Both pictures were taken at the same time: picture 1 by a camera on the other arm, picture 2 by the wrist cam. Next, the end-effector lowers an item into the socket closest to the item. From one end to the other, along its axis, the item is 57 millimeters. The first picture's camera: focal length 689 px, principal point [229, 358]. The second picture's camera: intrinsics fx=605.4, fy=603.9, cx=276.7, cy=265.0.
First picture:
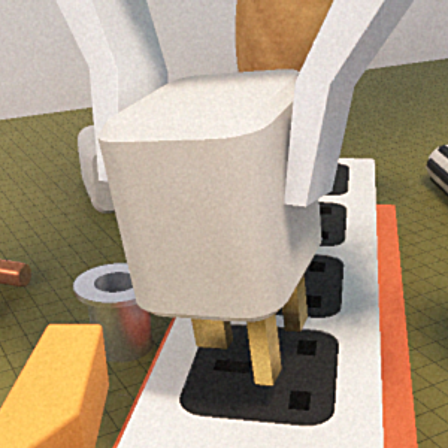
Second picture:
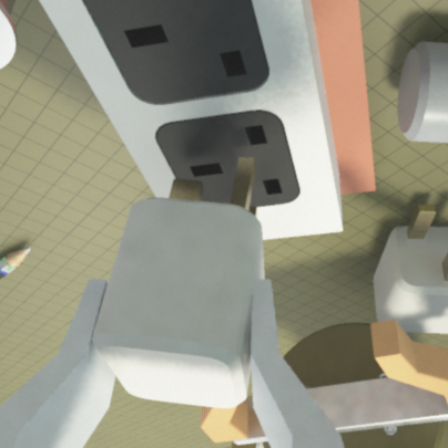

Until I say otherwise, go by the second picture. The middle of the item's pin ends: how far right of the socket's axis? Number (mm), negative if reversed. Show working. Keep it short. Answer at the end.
Tip at [215, 185], socket at [232, 166]
Gap along the axis ≈ 5.9 mm
Pushed straight in, it lands at [216, 169]
Its miss has a component of 15.1 px left
Scale that way ≈ 3.55 px/mm
Offset = 15.1 / 3.55 = 4.3 mm
=> -4.3
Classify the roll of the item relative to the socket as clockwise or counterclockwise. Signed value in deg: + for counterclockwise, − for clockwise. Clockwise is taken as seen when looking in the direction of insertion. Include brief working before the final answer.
Across its tip, its midline runs from [175, 181] to [256, 189]
Matched to the socket, that would run from [176, 186] to [255, 184]
So it's rolled about 11° clockwise
=> -11
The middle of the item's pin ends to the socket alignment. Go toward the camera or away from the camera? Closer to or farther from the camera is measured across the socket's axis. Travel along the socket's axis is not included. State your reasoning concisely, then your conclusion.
The second picture: tip at [215, 185], socket at [232, 166]
The first picture: tip at [244, 347], socket at [263, 369]
Let g be the gap along the axis, d the offset away from the second picture's camera, and s the offset to the right in the second picture
s ≈ -4.3 mm
In the second picture it looks 5.5 mm out along the axis: 0.76 g + 0.65 d + 0.01 s = 5.5
In the first picture it looks 5.0 mm out along the axis: 0.82 g - 0.52 d - 0.23 s = 5.0
Solving: g = 5.9 mm, d = 1.6 mm
=> Toward
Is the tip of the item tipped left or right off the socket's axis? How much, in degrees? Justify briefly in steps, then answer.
Tip at [215, 185]
50 mm back along its center line: [179, 352]
If it were straight, that would be at [203, 351]
The difference has a component of 24.2 px left
At about 4.25 px/mm, that's 24.2 / 4.25 = 5.7 mm
Its rear end leans asin(5.7 / 50) = 7° that way, so its tip points right
=> Right, 7 degrees
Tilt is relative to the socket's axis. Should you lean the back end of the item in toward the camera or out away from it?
toward
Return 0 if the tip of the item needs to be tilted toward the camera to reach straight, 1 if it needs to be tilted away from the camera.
1
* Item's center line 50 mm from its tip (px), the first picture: [213, 132]
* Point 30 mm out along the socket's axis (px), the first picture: [265, 253]
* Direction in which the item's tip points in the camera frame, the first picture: [0.13, 0.83, 0.54]
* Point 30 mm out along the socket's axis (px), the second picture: [227, 256]
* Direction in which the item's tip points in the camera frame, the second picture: [0.12, -0.86, 0.49]
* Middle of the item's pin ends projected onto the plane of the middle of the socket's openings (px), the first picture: [244, 368]
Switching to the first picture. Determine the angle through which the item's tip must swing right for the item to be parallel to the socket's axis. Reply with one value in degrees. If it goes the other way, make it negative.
-7
